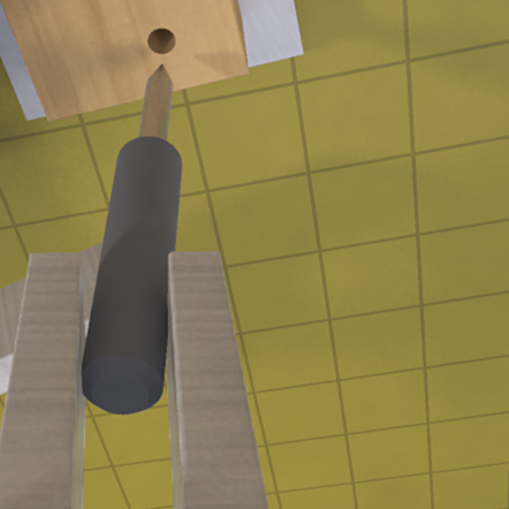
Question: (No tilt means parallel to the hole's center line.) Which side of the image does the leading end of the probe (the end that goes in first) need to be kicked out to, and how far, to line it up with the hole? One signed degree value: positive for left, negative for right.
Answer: 4°

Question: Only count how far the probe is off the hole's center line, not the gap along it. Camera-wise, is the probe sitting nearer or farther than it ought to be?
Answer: farther

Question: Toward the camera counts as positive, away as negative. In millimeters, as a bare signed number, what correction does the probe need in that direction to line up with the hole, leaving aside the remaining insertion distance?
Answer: 2
